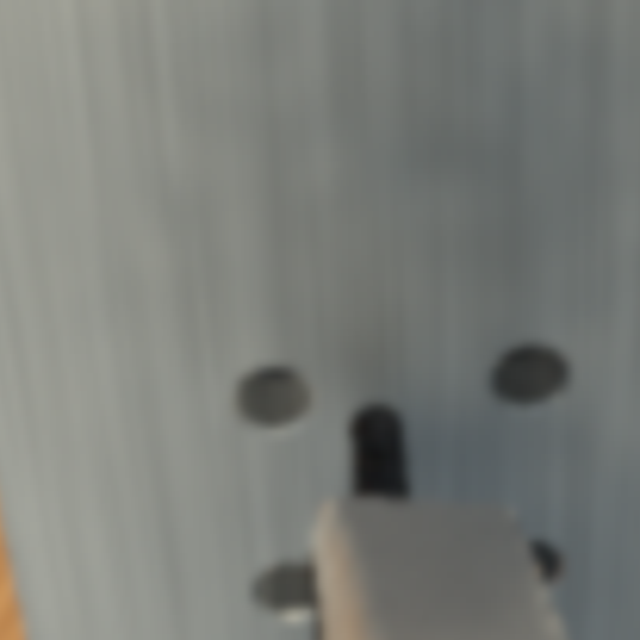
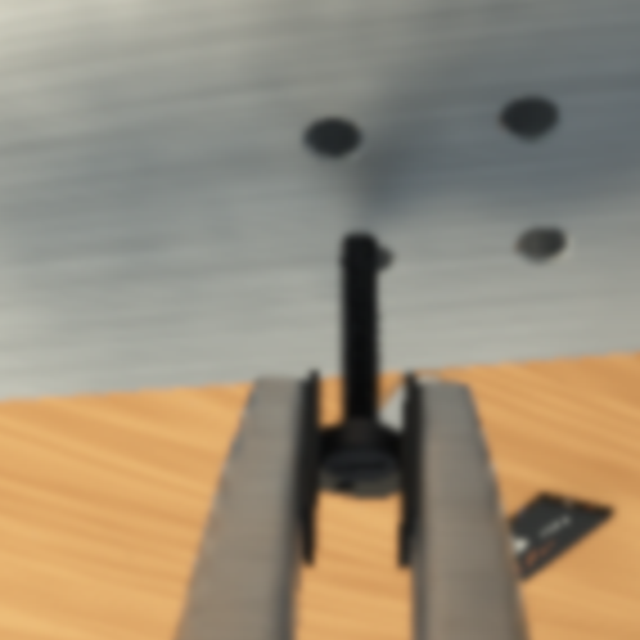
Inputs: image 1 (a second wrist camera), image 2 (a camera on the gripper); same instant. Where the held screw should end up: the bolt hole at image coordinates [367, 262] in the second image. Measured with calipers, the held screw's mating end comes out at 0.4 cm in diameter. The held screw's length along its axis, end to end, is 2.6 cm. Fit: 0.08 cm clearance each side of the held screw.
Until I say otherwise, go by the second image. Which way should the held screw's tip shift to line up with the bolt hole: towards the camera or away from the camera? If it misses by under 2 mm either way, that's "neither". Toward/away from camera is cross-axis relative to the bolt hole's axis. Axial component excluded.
away

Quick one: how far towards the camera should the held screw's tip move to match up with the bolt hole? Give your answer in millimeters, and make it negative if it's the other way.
-7.2

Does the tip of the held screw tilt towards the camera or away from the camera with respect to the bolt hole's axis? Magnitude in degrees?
2.4 degrees towards

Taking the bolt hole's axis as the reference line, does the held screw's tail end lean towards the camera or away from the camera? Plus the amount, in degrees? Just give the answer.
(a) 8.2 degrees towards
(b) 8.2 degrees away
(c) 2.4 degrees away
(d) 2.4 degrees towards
c
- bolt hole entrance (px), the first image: (273, 401)
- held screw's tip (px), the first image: (375, 423)
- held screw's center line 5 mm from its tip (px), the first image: (379, 466)
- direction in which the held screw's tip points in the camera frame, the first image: [-0.04, -0.42, 0.91]
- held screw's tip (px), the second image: (359, 242)
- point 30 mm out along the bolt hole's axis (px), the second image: (360, 509)
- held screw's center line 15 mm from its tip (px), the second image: (360, 367)
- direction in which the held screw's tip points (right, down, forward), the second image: [0.03, -0.83, 0.56]
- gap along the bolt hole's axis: 3.1 mm
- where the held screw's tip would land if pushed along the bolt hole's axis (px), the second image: (360, 218)
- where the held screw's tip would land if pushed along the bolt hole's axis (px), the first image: (371, 398)
